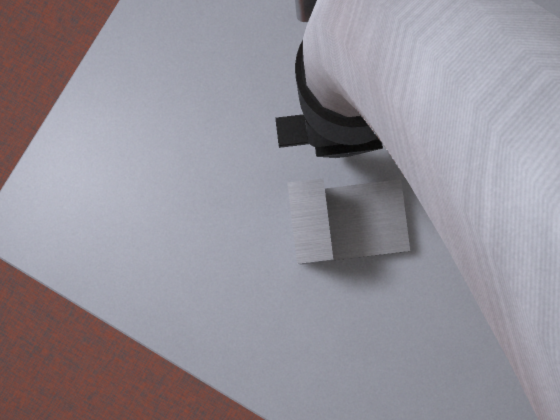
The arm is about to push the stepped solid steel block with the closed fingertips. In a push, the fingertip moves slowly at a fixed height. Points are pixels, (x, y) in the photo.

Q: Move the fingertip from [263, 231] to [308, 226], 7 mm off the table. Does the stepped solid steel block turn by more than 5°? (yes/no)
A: no
